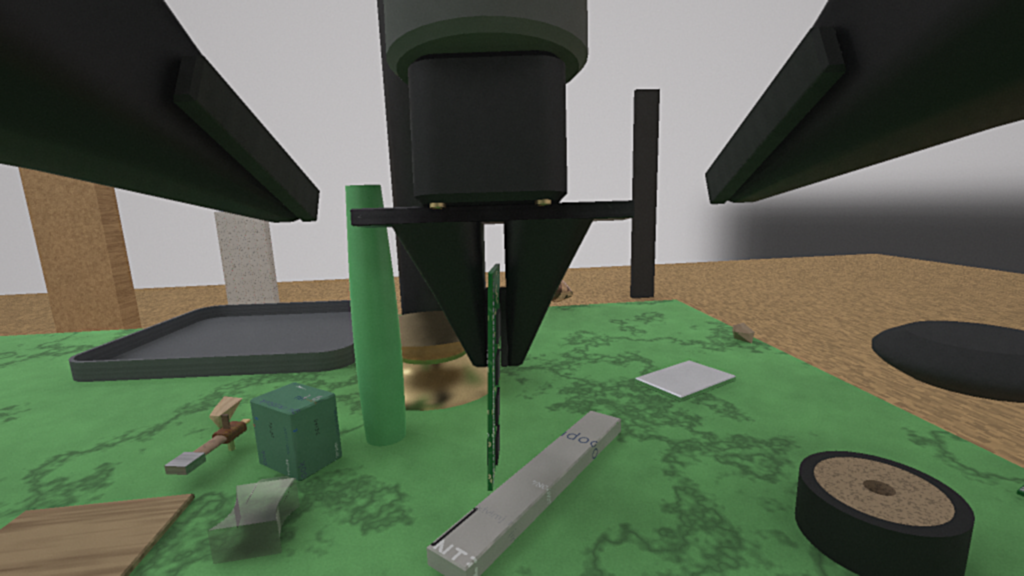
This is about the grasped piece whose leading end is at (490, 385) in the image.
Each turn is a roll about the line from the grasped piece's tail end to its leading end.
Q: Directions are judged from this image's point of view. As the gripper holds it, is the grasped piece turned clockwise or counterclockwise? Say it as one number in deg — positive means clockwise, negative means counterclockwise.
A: 2
